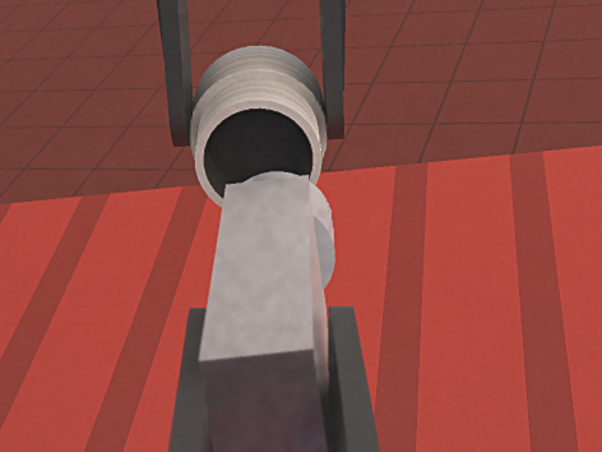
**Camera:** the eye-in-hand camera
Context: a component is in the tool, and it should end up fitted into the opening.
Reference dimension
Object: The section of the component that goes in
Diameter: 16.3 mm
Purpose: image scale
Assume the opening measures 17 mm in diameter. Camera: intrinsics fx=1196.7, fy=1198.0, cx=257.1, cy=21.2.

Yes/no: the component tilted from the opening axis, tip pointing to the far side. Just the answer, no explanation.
Yes

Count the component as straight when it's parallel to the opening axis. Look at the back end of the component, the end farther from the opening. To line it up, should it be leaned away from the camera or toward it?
Away

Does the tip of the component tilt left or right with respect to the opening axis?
Right

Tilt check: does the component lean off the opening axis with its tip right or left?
Right

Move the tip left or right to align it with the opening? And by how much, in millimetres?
2.8 mm left

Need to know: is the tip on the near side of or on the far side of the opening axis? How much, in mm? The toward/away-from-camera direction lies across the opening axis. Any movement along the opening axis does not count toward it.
6.5 mm to the far side

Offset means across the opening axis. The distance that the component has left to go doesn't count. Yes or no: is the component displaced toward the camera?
No
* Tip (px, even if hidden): (277, 221)
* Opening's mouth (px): (258, 160)
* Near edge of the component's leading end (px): (277, 172)
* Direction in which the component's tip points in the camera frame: [0.03, -0.24, 0.97]
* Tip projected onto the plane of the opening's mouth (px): (277, 198)
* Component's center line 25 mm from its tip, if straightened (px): (280, 304)
